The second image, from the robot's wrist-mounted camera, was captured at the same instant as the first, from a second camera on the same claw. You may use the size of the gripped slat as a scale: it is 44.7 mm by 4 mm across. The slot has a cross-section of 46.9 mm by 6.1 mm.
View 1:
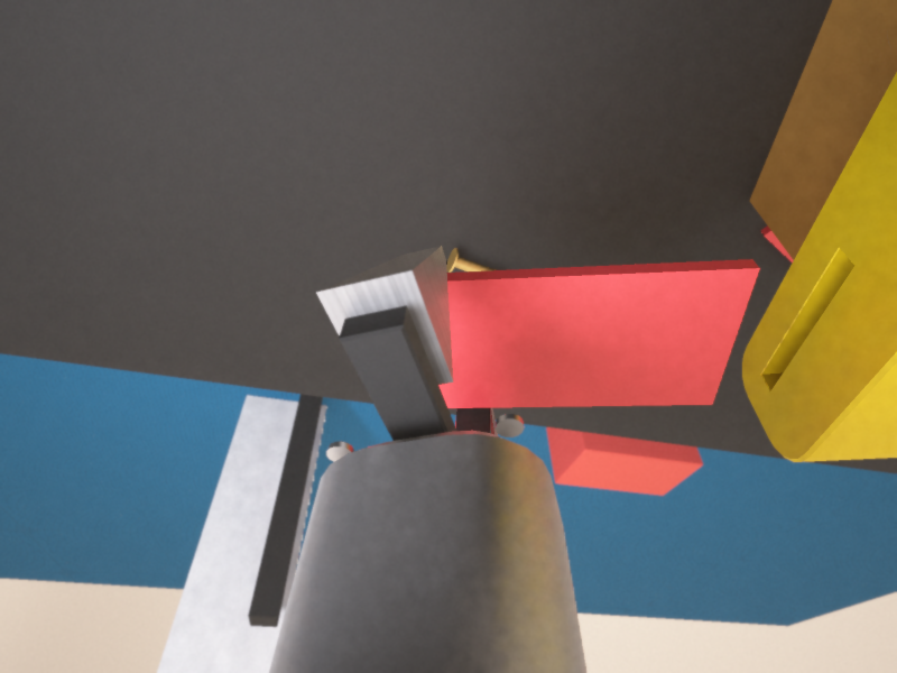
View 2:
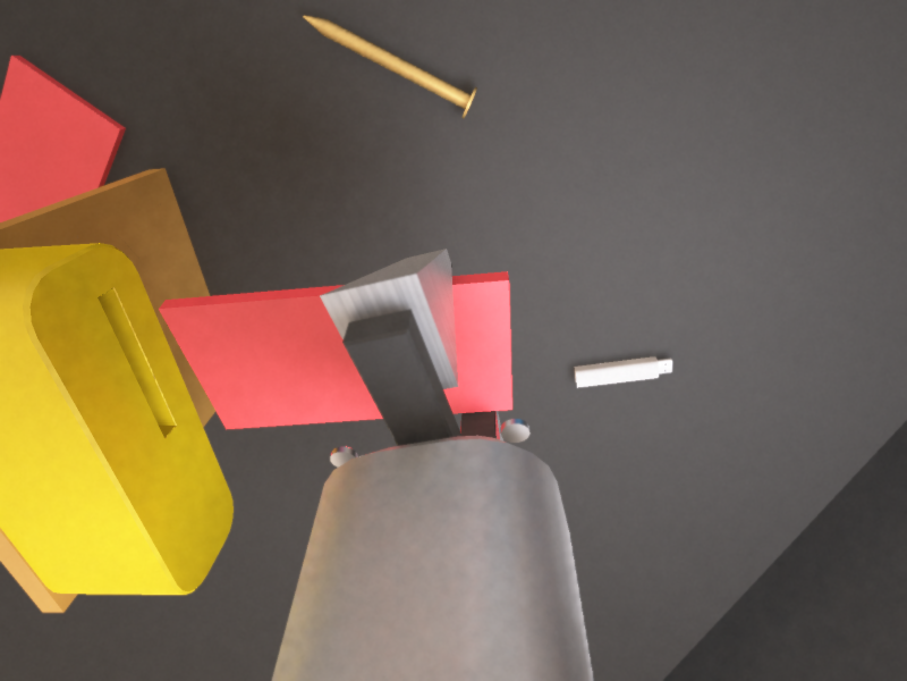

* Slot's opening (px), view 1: (800, 328)
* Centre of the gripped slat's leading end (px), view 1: (731, 338)
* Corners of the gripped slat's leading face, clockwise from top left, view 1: (753, 259), (760, 268), (712, 404), (708, 394)
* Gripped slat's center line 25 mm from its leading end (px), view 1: (630, 341)
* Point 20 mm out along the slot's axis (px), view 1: (720, 333)
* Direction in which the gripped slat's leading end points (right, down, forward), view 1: [0.99, -0.03, -0.11]
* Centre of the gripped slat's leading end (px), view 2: (198, 370)
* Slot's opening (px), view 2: (141, 368)
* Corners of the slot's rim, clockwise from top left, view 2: (98, 298), (114, 288), (176, 425), (165, 438)
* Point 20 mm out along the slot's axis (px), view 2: (207, 365)
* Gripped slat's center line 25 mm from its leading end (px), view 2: (286, 363)
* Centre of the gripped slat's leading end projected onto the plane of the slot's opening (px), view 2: (136, 372)
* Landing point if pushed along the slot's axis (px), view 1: (804, 334)

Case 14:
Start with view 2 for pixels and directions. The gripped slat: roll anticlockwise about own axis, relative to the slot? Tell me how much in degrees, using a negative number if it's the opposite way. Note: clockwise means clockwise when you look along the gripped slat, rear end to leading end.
+9

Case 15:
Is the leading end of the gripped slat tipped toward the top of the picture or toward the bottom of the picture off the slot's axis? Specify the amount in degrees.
2° down

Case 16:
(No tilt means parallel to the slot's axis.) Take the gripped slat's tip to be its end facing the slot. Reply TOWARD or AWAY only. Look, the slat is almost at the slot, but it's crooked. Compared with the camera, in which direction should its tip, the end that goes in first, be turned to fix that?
AWAY

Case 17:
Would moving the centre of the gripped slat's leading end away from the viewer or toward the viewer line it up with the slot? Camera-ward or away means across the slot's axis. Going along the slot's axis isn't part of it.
Away

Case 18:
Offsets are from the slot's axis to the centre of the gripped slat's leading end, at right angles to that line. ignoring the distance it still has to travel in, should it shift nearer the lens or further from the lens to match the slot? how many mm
further from the lens, 1.9 mm

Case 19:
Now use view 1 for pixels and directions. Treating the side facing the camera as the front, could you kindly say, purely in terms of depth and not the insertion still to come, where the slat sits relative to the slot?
In front of it

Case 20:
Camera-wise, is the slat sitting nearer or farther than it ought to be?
nearer
